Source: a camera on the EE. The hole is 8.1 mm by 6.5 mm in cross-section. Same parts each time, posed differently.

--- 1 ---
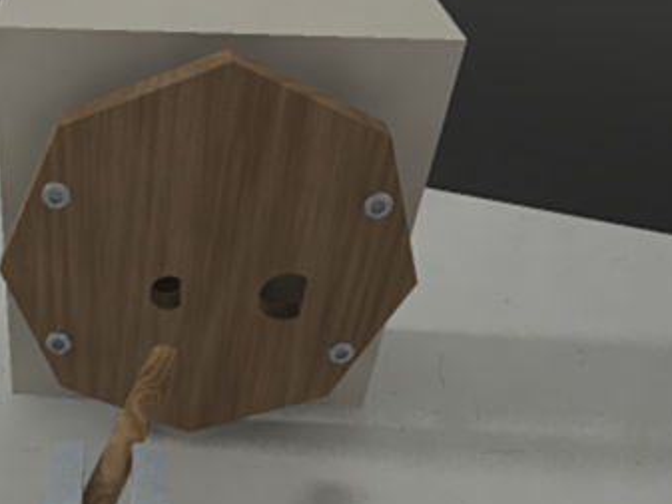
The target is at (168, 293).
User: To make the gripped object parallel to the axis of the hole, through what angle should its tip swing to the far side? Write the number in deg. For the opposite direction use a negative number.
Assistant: 6

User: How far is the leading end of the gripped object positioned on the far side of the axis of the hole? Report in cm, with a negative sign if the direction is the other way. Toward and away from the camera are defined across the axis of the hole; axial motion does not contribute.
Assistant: 0.69

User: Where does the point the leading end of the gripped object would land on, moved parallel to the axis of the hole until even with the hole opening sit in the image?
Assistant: (166, 321)

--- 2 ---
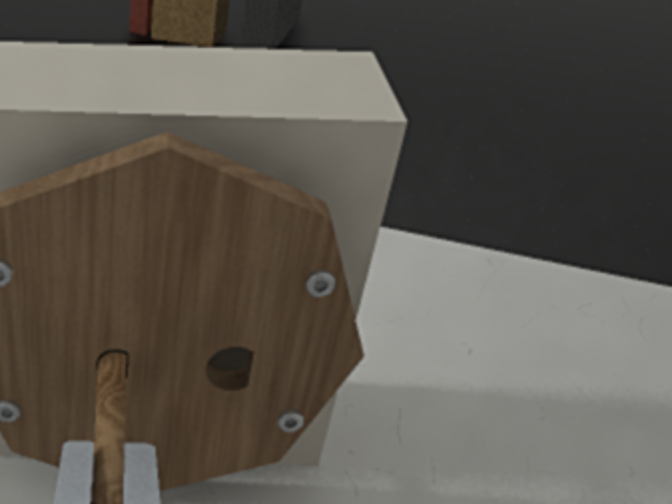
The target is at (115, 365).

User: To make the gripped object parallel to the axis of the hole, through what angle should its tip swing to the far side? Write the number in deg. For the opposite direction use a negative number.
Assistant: 0

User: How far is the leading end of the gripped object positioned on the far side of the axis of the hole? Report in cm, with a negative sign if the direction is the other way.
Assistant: 0.00

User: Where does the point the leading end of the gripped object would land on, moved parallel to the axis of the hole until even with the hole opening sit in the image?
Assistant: (115, 365)

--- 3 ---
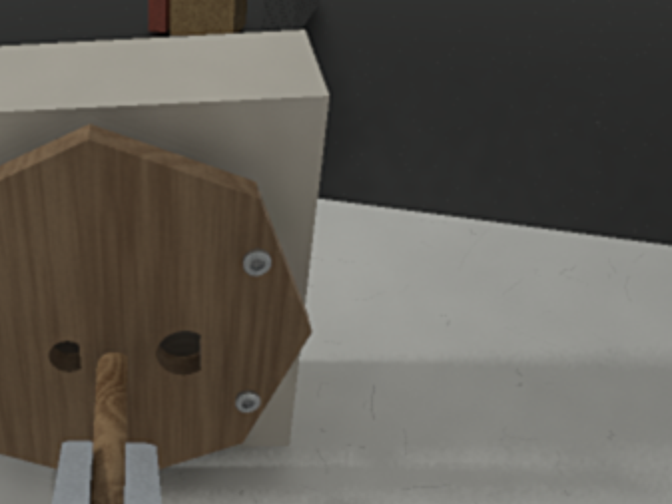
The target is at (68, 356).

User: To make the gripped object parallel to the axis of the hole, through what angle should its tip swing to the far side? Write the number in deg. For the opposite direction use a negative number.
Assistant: 0

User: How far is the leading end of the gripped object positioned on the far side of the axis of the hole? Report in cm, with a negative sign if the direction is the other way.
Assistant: -0.14

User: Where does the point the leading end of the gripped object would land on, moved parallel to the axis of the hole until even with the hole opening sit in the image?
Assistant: (115, 354)

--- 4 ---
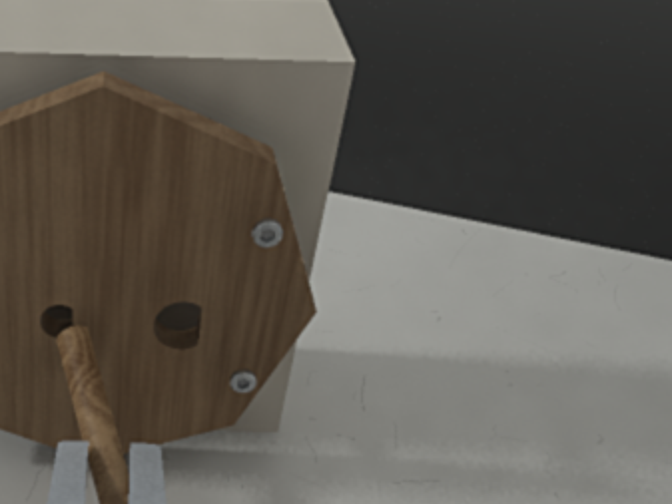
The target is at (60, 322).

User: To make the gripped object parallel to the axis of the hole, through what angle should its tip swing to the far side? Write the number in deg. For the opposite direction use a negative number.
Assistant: 16

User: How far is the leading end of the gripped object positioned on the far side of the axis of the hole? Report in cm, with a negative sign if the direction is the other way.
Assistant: 0.14

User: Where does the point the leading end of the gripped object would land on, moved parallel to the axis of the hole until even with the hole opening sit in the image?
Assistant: (74, 329)

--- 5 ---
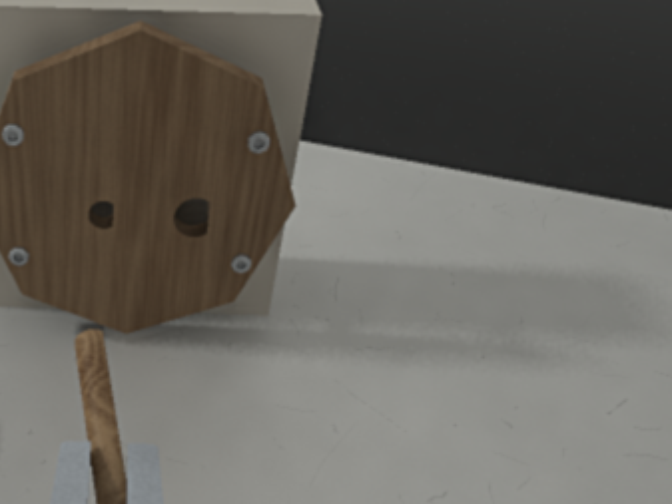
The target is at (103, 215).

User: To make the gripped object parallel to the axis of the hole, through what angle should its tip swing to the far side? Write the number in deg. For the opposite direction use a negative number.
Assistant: 14

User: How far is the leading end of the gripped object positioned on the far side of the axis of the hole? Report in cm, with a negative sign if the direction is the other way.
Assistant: -1.09

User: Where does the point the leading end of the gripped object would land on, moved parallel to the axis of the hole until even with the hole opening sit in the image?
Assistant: (102, 175)
